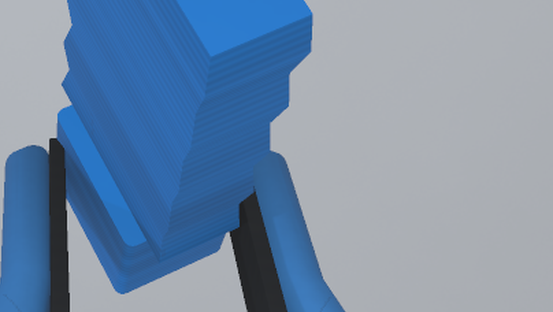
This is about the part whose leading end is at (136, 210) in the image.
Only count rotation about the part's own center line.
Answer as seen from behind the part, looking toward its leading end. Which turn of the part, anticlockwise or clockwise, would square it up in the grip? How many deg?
26° clockwise

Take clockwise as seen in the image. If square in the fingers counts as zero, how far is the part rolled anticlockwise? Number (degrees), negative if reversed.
26

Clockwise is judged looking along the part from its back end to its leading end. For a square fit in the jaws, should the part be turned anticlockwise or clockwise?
clockwise

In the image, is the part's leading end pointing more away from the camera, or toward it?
away

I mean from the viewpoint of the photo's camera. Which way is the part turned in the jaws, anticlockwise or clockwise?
anticlockwise
